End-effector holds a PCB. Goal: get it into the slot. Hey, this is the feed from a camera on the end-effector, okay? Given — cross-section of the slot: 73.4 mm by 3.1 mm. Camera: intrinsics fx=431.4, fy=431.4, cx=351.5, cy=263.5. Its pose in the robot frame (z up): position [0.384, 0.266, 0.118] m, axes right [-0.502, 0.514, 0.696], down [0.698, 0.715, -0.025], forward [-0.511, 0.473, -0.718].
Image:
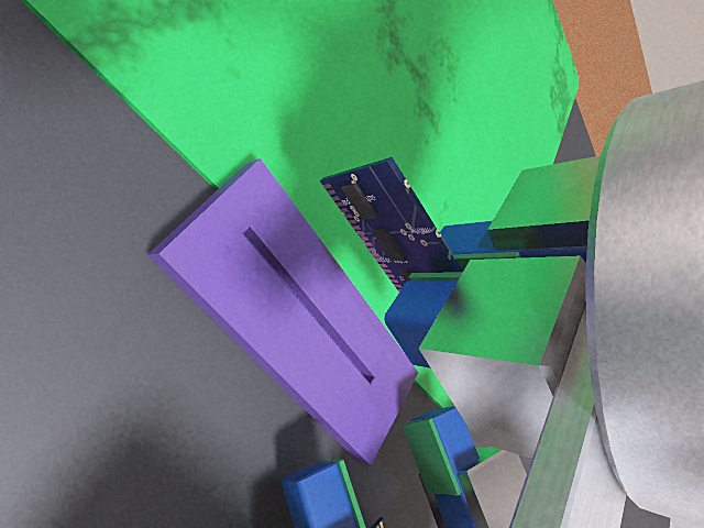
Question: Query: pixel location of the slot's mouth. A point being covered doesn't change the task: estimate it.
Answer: [318, 314]
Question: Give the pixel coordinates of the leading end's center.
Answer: [391, 278]
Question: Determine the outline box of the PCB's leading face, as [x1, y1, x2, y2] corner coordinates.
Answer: [322, 181, 448, 358]
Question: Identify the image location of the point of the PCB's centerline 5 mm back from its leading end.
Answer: [401, 279]
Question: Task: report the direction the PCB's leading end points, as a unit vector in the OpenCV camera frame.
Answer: [-0.49, -0.04, 0.87]
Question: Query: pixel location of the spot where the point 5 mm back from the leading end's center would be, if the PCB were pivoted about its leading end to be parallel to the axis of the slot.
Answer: [404, 278]
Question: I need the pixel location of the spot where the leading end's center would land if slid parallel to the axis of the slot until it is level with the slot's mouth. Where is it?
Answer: [334, 278]
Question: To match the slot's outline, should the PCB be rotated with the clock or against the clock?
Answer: against
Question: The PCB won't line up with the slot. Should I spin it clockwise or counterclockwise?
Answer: Spin it 3° counterclockwise.
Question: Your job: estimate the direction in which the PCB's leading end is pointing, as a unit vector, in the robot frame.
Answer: [-0.23, 0.13, -0.97]
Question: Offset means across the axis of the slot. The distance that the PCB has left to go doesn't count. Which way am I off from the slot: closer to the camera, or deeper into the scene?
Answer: Deeper into the scene.
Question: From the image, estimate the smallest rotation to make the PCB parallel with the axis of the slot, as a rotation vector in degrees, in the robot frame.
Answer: [-7, -13, 0]
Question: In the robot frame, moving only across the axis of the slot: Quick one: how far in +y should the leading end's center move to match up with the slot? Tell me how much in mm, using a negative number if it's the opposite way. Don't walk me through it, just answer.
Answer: 3
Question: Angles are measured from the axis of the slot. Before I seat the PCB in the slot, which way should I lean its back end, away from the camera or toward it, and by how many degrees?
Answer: Away from the camera, by 14 degrees.
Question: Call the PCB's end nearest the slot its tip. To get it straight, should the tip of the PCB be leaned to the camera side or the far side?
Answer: Lean it 14° to the camera side.
